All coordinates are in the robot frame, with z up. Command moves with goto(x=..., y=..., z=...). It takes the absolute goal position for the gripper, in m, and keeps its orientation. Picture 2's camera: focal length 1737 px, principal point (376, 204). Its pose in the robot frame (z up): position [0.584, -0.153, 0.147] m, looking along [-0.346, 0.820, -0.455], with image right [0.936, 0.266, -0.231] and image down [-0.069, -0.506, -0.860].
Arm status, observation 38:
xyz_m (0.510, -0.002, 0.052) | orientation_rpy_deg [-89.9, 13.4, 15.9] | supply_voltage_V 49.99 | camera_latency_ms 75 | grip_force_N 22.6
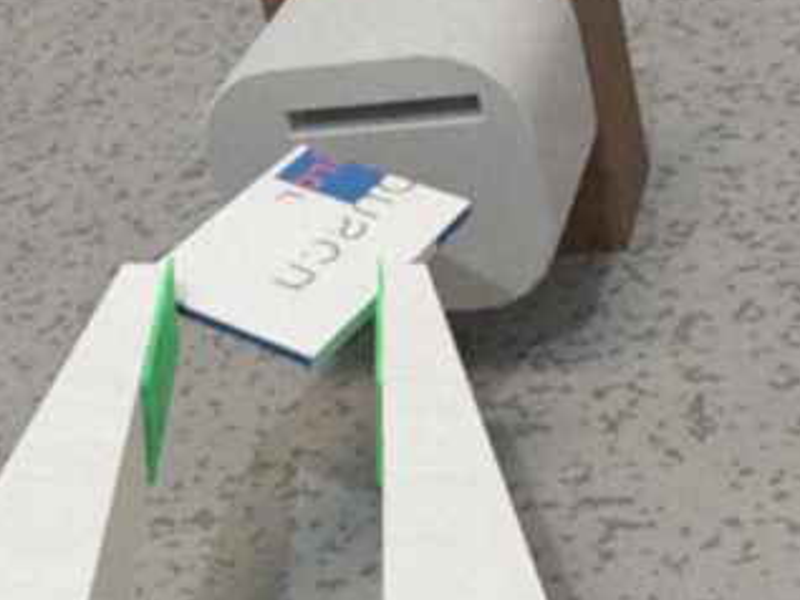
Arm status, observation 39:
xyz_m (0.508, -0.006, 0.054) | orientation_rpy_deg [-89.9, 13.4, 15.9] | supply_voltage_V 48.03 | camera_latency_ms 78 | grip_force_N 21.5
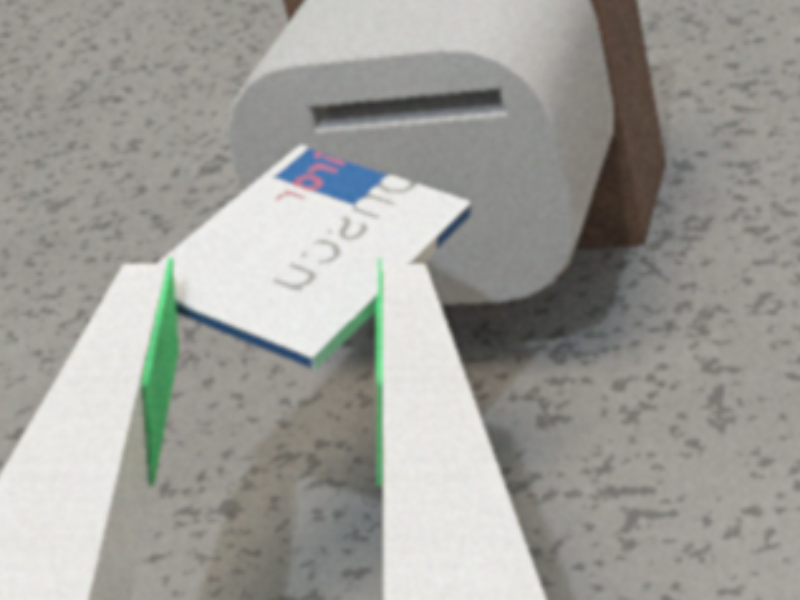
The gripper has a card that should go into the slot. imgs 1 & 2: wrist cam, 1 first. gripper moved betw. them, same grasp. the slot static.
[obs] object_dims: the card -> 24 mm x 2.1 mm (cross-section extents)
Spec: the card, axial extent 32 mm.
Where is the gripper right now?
(0.508, -0.006, 0.054)
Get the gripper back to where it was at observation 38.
goto(x=0.510, y=-0.002, z=0.052)
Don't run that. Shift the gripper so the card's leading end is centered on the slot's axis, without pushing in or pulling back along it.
goto(x=0.508, y=-0.006, z=0.057)
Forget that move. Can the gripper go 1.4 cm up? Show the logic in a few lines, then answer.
Now at (0.508, -0.006, 0.054)
Move by (0.000, 0.000, 0.014)
x: 0.508 + 0.000 = 0.508
y: -0.006 + 0.000 = -0.006
z: 0.054 + 0.014 = 0.068
Answer: goto(x=0.508, y=-0.006, z=0.068)
